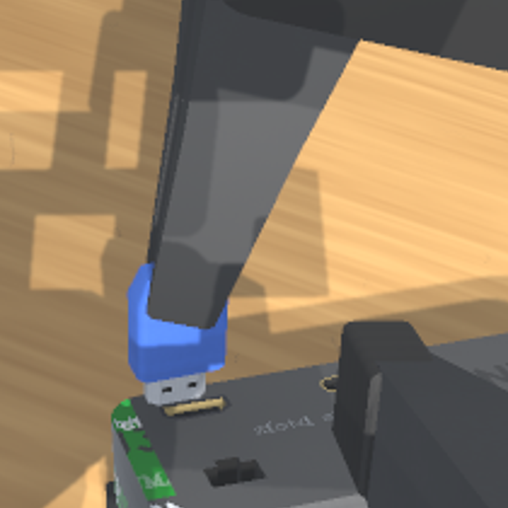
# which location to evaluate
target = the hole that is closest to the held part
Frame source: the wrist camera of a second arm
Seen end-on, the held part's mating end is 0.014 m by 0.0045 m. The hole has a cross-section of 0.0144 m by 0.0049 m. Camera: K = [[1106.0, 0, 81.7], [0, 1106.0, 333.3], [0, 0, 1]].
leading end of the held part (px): (176, 396)
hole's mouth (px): (196, 408)
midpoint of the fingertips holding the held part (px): (176, 306)
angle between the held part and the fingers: 15°
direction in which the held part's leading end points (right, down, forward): [0.03, 0.83, 0.56]
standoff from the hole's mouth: 3.0 mm
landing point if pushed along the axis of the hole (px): (176, 407)

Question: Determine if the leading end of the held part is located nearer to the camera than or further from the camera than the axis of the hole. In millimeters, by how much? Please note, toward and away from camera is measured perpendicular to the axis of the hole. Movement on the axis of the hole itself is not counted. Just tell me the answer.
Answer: further, 0.6 mm

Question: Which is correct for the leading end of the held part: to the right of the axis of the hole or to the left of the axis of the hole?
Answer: left

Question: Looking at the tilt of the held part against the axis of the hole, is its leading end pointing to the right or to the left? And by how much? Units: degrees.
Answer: left, 2°

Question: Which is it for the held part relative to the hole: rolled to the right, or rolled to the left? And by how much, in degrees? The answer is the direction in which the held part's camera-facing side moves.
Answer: right, 3°
